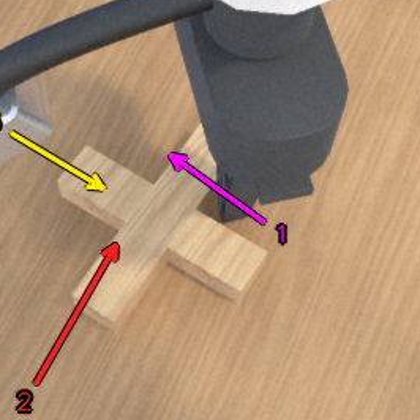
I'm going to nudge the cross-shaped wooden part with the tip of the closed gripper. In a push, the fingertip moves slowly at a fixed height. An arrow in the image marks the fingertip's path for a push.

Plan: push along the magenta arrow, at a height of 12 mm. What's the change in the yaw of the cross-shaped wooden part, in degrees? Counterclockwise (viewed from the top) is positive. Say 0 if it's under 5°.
32

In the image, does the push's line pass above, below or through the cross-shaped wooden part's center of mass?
Above it

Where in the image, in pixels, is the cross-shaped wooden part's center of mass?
(161, 223)

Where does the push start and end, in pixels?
From (263, 221) to (171, 156)
